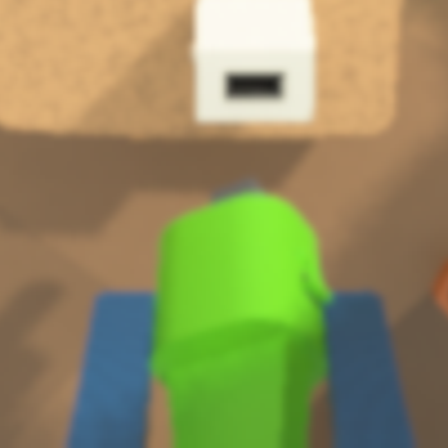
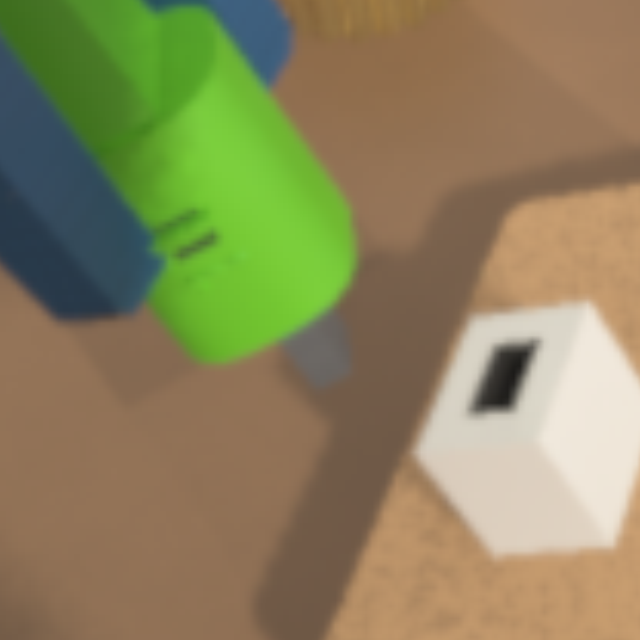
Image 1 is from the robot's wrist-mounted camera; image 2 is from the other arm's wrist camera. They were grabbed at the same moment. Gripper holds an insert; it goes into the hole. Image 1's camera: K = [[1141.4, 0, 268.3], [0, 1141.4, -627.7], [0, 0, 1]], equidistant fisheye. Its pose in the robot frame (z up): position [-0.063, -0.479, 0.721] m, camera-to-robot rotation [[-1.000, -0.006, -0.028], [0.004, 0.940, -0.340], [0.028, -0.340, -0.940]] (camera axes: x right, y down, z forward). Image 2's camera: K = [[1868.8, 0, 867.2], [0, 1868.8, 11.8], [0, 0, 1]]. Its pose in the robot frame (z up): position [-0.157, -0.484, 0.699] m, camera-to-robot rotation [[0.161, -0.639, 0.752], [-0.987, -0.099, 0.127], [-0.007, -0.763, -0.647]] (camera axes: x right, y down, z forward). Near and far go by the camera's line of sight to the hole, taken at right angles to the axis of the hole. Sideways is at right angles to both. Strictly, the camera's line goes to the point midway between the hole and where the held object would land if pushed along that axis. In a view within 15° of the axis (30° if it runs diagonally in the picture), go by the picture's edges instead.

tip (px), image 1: [237, 192]
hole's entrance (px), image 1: [254, 86]
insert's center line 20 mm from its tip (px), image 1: [238, 296]
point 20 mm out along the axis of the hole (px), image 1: [258, 185]
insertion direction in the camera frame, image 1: [-0.03, 0.00, 1.00]
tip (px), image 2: [333, 358]
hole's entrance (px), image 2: [504, 376]
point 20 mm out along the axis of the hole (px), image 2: [384, 208]
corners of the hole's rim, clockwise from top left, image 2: [495, 346], [537, 341], [512, 408], [469, 412]
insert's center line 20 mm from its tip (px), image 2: [207, 195]
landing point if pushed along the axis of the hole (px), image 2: [346, 376]
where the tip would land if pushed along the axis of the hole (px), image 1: [237, 181]

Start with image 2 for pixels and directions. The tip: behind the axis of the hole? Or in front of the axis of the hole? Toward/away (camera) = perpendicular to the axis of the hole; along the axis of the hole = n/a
behind

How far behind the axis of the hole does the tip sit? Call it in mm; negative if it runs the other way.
13.3

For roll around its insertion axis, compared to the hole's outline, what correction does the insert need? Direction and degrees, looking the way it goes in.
Clockwise 29°

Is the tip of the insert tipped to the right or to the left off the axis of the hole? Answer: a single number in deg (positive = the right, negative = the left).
0

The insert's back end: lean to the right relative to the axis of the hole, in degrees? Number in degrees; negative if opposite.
0

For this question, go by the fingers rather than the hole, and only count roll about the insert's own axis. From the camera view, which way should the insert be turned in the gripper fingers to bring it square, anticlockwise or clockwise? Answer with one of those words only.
clockwise

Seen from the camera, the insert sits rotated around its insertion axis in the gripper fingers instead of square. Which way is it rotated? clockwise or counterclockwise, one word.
counterclockwise

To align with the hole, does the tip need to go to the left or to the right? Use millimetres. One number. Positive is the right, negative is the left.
10.1
